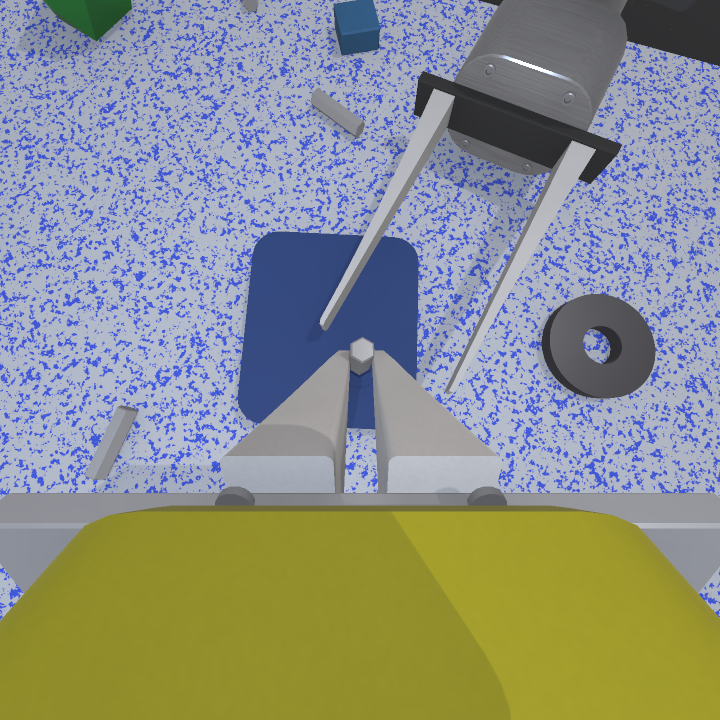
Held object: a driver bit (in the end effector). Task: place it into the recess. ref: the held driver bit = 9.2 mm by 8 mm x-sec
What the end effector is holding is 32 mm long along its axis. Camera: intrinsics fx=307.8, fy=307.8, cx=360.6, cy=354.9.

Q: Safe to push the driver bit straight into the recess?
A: Not yet. Tilt the driver bit's top 2° toward the bottom of the picture, pivoting on its tip. Twist it 3° clockwise, as seen from its top. Then guide it straight in.
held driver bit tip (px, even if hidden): (359, 364)
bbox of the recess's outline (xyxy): [349, 354, 368, 374]
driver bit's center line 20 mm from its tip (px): (361, 356)
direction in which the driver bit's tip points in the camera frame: [-0.04, 0.19, 0.98]
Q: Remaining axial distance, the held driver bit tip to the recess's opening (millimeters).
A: Hard to tell from nearly end-on: roughly 0 to 12 mm. A look from the side would settle it.
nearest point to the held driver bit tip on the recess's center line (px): (359, 364)
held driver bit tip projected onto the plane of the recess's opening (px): (359, 364)
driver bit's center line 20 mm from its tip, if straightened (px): (359, 358)
